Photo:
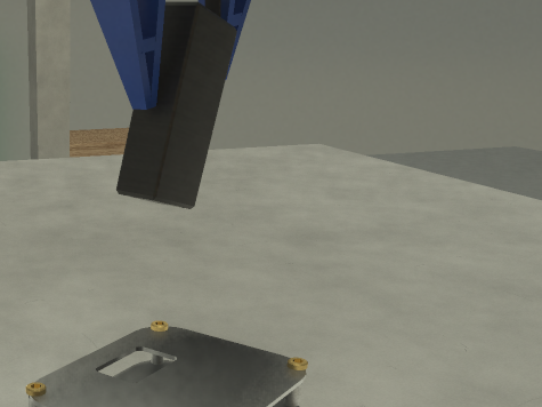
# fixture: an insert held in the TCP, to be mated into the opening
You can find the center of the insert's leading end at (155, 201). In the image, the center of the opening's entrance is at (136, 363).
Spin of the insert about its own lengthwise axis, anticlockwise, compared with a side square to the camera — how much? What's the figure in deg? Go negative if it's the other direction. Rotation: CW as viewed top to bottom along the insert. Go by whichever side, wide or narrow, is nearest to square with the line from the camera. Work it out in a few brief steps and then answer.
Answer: Across its bottom, its midline runs from (138, 198) to (172, 205)
Square to the camera, that would run from (135, 197) to (175, 205)
So it's rolled about 32° clockwise
Answer: -32

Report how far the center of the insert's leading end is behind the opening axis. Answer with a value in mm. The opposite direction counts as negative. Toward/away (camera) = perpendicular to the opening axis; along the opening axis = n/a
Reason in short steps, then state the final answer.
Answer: Bottom at (155, 201), opening at (136, 363)
Gap along the axis ≈ 54.4 mm
Pushed straight in, it lands at (146, 366)
Its miss has a component of 2.6 px toward the viewer
Scale that way ≈ 1.22 px/mm
Offset = 2.6 / 1.22 = 2.1 mm
Answer: -2.1

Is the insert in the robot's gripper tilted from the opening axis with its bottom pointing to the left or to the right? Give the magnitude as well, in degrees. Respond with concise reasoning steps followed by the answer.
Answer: Bottom at (155, 201)
50 mm back along its center line: (196, 20)
If it were straight, that would be at (165, 12)
The difference has a component of 32.6 px to the right
At about 3.68 px/mm, that's 32.6 / 3.68 = 8.9 mm
Its top leans asin(8.9 / 50) = 10° that way, so its bottom points to the left
Answer: 10 degrees left

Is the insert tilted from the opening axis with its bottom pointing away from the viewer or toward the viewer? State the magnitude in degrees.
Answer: 13 degrees toward

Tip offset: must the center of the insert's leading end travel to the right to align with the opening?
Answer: no

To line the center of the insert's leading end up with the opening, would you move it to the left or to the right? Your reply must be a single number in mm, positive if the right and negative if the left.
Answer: -3.2

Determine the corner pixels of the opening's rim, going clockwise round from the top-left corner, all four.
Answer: (92, 369), (138, 345), (179, 357), (134, 384)

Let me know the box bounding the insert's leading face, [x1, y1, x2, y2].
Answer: [118, 194, 190, 209]
